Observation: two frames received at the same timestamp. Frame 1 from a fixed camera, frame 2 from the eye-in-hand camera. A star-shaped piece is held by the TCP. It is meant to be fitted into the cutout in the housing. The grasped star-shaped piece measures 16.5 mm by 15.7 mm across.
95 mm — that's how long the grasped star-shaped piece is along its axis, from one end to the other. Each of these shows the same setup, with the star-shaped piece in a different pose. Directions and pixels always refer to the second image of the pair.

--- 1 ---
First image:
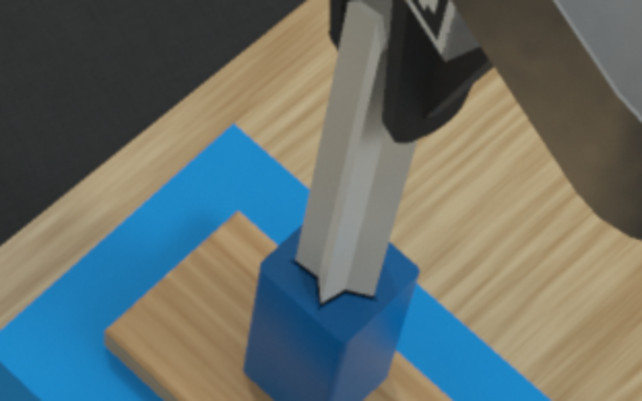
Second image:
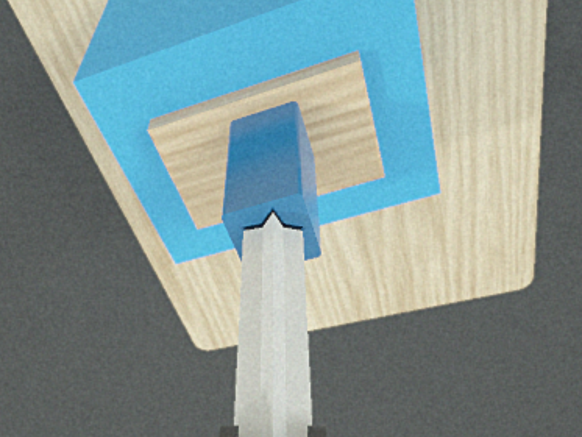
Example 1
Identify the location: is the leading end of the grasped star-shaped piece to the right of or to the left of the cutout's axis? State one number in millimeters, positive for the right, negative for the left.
+0.1
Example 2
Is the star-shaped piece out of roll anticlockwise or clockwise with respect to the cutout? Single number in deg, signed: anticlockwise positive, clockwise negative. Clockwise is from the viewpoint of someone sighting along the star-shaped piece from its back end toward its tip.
0
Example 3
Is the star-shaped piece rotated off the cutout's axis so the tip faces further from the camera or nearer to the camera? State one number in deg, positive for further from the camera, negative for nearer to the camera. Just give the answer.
0
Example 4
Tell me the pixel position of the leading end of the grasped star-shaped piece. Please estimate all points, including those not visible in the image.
(273, 237)
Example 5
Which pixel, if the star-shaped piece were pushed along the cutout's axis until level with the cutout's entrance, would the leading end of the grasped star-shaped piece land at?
(273, 236)

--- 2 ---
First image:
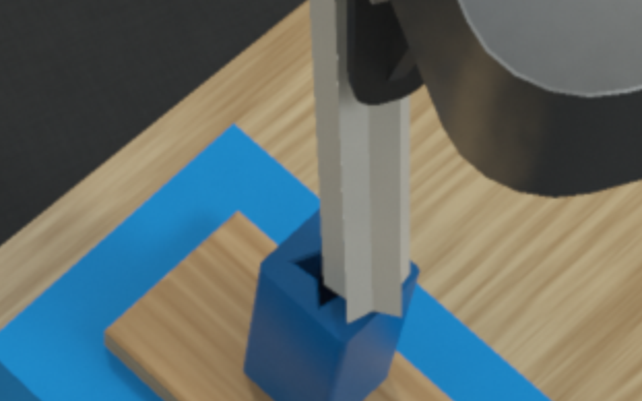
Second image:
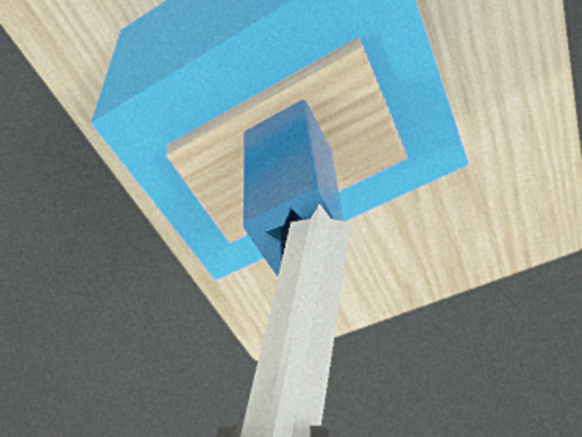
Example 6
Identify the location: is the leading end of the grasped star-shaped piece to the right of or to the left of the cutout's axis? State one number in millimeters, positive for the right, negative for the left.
+7.3
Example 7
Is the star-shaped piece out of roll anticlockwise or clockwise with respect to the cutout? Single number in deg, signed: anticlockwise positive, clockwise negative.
-4
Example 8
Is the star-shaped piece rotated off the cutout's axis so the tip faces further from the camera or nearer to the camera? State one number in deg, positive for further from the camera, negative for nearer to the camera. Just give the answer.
-2
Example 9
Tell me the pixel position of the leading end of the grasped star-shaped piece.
(321, 228)
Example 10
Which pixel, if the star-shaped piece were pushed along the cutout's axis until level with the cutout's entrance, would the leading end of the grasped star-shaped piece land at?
(321, 225)
